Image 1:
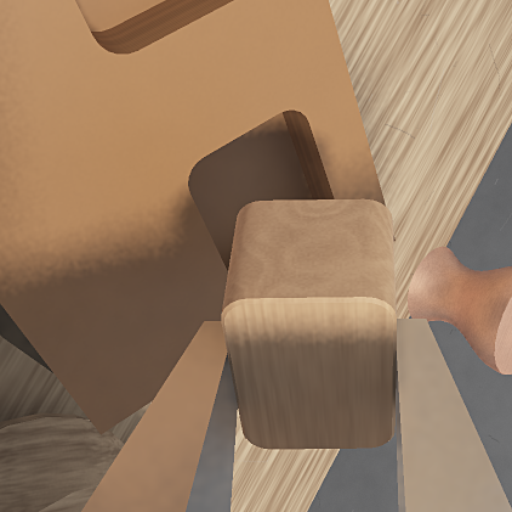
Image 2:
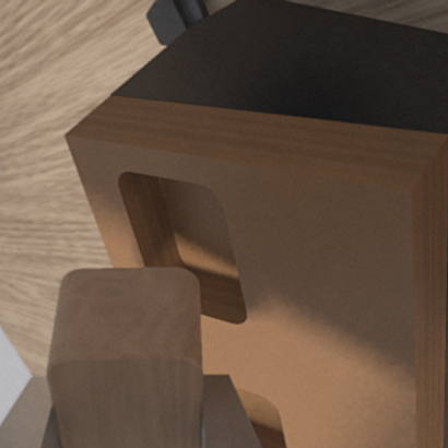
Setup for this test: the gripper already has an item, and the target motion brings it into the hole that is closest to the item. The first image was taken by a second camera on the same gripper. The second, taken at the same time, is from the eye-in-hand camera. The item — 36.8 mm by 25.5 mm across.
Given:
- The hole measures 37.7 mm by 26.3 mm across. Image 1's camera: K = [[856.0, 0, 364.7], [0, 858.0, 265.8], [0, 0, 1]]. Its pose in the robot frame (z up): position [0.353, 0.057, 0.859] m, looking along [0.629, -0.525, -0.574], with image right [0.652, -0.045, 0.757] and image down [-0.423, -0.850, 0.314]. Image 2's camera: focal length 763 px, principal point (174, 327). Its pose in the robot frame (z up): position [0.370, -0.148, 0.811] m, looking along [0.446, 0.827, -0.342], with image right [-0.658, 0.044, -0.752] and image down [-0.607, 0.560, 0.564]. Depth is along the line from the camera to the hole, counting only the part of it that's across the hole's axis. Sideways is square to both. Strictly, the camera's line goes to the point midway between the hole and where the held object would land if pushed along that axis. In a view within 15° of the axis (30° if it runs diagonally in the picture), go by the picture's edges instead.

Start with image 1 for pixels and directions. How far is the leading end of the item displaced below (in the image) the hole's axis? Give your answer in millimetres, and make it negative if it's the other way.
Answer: 3

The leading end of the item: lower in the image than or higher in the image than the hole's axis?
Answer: Lower

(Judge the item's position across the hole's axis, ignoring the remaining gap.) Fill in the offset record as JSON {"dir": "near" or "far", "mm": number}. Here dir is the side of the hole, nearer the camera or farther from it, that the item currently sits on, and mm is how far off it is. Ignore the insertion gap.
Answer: {"dir": "near", "mm": 3}

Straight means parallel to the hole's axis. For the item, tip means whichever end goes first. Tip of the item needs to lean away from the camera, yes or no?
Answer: No

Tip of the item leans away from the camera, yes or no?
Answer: Yes

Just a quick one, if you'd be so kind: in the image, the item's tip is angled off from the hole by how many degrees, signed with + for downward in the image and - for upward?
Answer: -32.0°

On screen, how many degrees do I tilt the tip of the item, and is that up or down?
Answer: 32.0°, down

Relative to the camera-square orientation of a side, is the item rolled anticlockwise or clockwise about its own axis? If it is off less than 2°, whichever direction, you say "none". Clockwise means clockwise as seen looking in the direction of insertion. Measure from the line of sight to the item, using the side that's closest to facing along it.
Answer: Anticlockwise

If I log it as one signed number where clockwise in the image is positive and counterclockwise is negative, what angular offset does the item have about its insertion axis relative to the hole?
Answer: 12.3°

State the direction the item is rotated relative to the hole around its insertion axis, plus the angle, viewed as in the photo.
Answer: clockwise, 12.3°
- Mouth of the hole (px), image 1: (273, 212)
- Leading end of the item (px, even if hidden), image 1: (319, 279)
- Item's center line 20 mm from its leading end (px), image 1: (314, 369)
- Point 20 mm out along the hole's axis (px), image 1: (326, 260)
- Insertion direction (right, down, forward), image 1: [-0.55, -0.48, 0.68]
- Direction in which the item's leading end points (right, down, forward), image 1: [0.00, -0.69, 0.72]
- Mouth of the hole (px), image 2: (183, 251)
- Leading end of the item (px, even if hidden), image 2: (133, 338)
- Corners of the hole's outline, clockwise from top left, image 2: (112, 168), (219, 187), (250, 329), (156, 301)
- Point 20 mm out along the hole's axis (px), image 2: (129, 312)
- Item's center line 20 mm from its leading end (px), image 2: (129, 418)
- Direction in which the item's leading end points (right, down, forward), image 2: [0.00, -0.69, 0.72]
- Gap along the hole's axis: 25 mm
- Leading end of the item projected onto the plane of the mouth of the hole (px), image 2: (200, 260)
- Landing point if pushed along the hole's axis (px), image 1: (253, 216)

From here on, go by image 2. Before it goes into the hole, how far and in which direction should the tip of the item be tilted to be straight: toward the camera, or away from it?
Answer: 24.2° toward the camera
